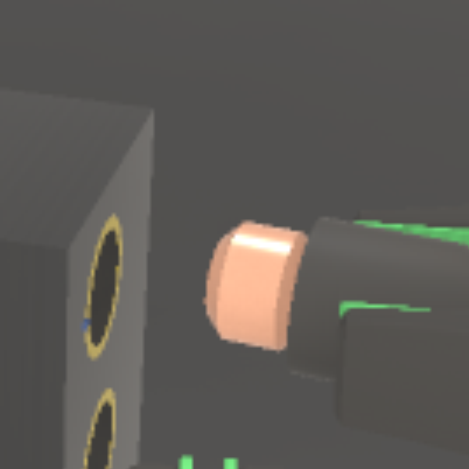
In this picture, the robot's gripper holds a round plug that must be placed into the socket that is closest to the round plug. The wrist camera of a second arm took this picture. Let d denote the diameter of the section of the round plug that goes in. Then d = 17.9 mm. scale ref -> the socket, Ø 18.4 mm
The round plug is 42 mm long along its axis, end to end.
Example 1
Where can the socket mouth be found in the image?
(104,287)
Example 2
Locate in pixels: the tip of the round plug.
(218,277)
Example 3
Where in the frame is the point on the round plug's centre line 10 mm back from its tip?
(282,289)
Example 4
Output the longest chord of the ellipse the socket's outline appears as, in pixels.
118
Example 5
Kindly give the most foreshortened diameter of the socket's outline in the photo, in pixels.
24
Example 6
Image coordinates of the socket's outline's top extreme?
(112,228)
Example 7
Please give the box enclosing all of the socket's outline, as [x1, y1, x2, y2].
[89, 228, 118, 345]
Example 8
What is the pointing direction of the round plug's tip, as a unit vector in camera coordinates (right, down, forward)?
[-0.95, -0.18, 0.24]
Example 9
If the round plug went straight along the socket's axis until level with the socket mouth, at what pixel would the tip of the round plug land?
(102,260)
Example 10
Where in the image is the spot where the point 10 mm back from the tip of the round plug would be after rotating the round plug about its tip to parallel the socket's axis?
(284,286)
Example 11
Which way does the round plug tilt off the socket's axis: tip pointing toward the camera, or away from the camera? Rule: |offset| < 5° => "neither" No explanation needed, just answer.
away
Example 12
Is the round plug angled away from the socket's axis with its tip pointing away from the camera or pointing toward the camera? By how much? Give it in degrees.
7° away
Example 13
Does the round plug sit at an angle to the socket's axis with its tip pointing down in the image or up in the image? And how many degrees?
3° up
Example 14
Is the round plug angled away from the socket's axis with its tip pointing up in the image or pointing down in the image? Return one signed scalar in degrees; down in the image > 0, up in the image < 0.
-3
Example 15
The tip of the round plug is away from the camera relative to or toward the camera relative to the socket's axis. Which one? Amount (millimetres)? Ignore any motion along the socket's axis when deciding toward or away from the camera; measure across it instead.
Hard to tell from this view: somewhere between 7.0 mm toward and 5.0 mm away. A closer look or another angle would help.
